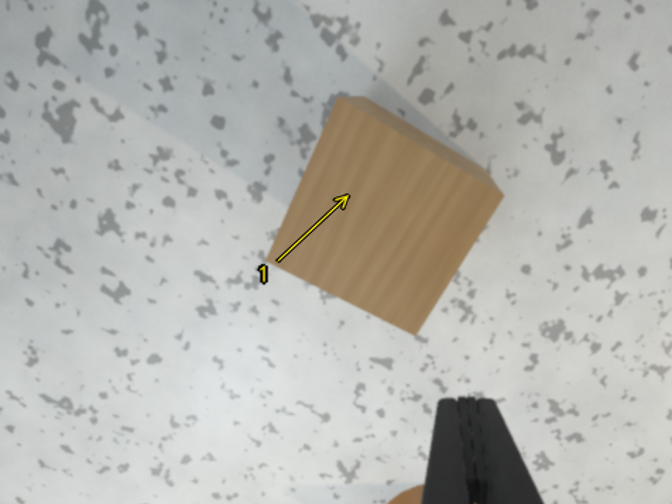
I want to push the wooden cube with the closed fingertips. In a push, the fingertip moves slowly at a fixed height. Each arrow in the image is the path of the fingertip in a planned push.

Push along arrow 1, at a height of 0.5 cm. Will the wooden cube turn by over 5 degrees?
Yes
